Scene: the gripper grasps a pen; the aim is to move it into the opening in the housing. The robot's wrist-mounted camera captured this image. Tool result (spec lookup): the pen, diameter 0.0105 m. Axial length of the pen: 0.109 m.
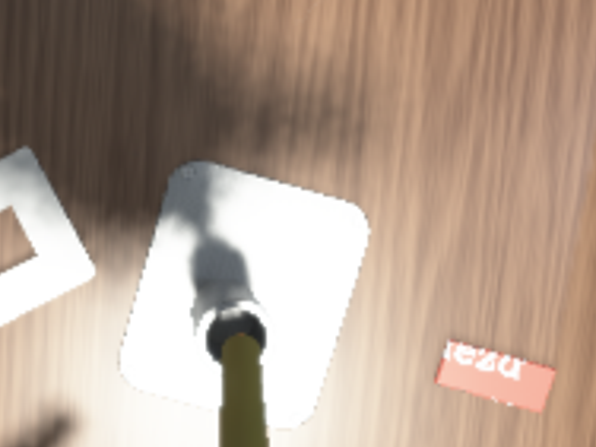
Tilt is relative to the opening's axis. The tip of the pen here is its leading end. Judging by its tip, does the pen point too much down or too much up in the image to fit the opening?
up
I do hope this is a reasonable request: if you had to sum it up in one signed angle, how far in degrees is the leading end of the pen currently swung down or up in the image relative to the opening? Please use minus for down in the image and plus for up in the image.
+8°
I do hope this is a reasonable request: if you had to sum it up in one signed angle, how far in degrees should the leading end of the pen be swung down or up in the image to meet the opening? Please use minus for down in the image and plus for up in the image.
-8°
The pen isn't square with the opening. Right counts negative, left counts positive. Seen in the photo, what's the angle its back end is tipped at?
4°
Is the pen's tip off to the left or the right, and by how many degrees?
The right, 4°
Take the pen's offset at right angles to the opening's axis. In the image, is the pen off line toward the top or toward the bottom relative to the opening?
Toward the top
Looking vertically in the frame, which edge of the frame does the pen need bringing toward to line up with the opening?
The bottom edge
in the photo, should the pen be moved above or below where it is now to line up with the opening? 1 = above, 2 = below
2
